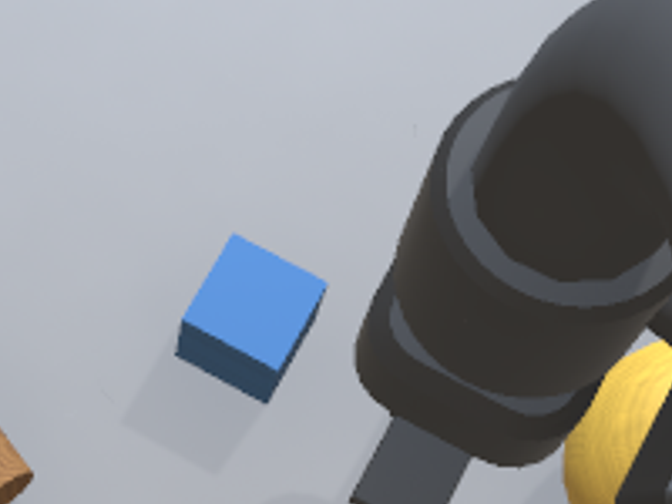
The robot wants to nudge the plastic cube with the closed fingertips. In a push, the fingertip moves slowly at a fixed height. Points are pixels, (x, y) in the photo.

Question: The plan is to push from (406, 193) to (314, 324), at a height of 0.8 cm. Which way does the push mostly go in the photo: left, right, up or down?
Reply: down

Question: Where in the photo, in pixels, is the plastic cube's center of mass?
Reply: (250, 319)

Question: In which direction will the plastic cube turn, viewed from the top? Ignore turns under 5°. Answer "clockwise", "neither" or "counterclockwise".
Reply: clockwise
